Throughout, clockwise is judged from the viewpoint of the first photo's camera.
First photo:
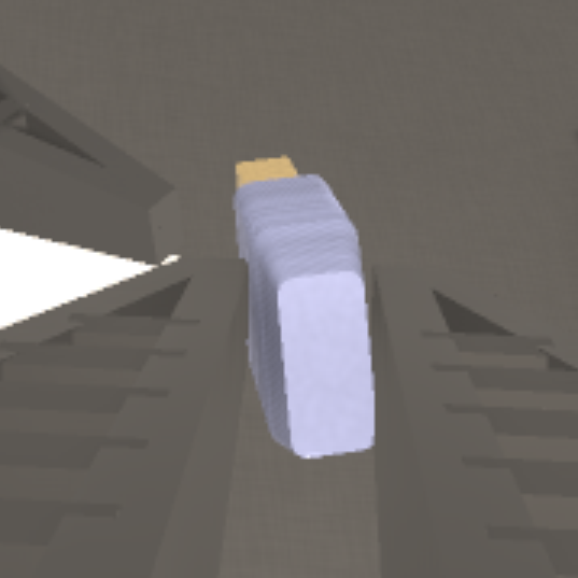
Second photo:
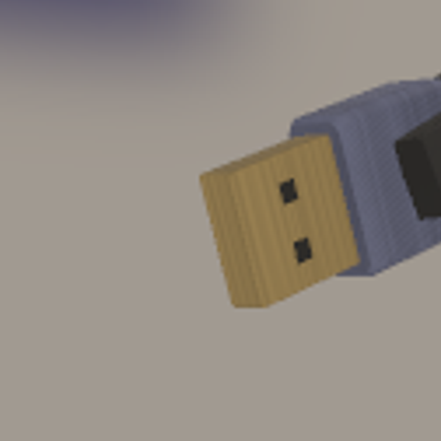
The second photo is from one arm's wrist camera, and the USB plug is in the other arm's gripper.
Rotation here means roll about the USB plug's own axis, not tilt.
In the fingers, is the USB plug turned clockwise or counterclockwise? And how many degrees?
Counterclockwise, 7.5 deg

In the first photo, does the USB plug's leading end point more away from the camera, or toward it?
Away
